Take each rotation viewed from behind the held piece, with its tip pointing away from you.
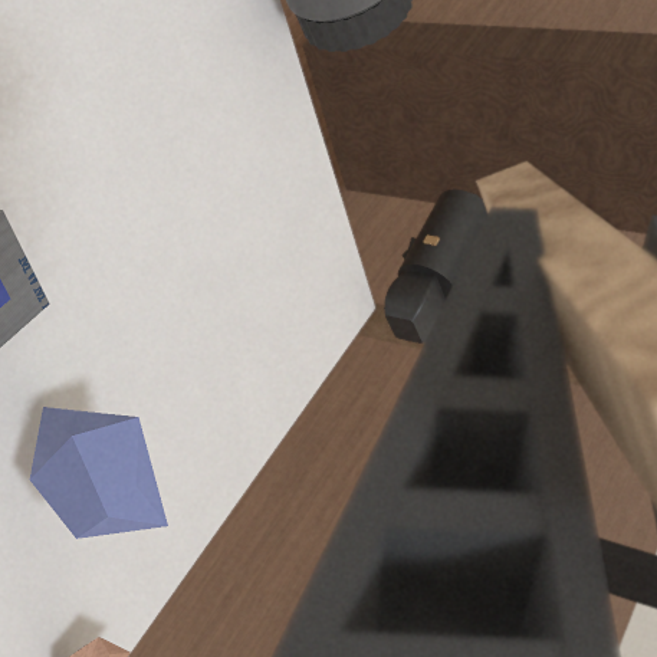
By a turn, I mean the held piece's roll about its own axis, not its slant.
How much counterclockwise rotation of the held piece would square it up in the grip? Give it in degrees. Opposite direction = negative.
-24
